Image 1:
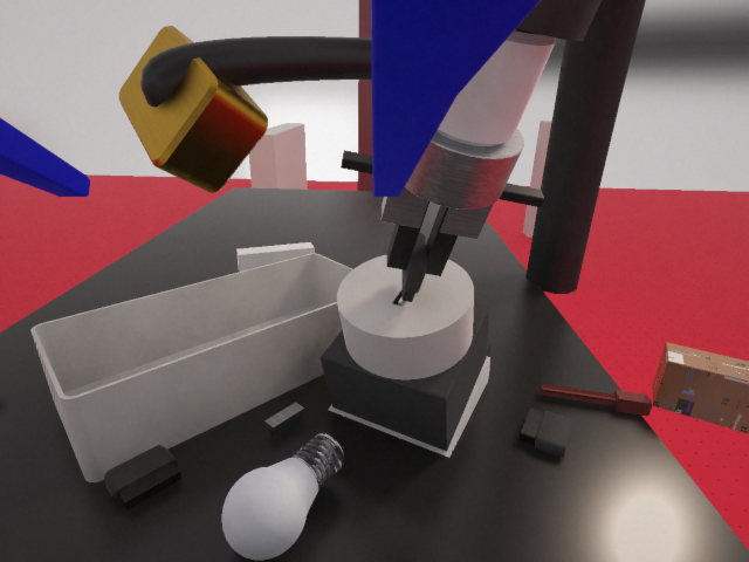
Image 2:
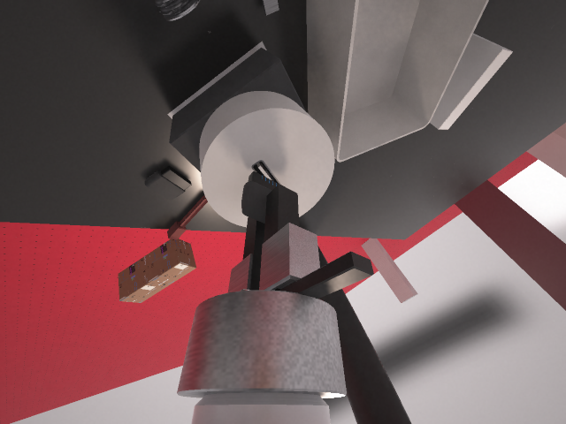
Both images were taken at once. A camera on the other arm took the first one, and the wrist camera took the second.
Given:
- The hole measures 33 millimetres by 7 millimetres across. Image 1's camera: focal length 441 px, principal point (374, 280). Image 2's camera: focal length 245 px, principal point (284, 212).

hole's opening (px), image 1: (407, 290)
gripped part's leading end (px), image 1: (406, 283)
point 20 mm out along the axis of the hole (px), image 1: (405, 266)
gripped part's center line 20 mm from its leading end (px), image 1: (414, 262)
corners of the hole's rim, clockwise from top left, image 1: (412, 275), (421, 277), (401, 305), (392, 303)
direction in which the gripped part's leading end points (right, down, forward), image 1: [-0.19, 0.69, 0.70]
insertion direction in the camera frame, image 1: [0.11, 0.80, 0.60]
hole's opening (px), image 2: (269, 180)
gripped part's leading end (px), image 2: (271, 184)
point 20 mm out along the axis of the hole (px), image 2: (277, 197)
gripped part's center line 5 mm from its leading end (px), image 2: (271, 189)
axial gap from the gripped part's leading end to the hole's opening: 5.4 mm
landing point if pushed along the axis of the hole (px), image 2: (269, 180)
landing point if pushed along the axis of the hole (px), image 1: (407, 290)
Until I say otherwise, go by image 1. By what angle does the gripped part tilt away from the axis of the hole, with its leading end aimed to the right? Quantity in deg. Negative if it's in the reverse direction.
-17
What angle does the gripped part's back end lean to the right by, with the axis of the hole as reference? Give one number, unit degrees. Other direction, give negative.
17
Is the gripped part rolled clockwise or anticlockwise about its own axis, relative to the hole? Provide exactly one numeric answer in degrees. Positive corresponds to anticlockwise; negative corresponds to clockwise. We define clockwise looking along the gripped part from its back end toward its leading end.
26
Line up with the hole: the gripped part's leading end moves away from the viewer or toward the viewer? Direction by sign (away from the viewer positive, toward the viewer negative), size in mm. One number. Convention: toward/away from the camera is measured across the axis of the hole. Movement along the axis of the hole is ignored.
0.0
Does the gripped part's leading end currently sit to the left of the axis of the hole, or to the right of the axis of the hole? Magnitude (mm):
0.0 mm
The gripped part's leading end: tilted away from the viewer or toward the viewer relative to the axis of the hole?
away
